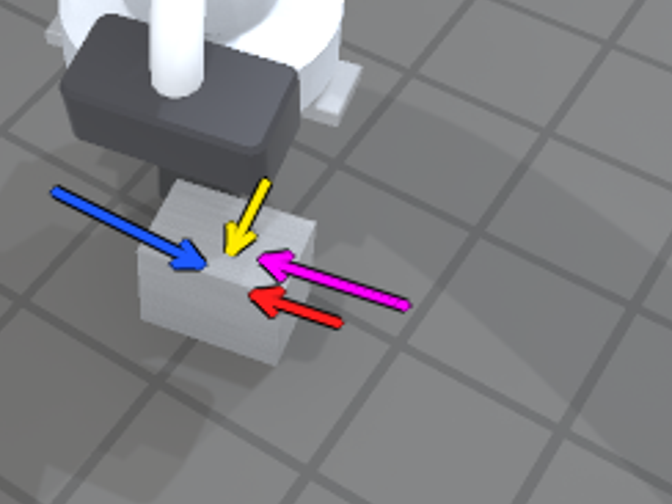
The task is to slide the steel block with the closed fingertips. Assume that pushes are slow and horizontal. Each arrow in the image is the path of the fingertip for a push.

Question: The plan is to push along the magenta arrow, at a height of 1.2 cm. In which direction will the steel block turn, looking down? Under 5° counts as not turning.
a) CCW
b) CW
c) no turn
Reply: a
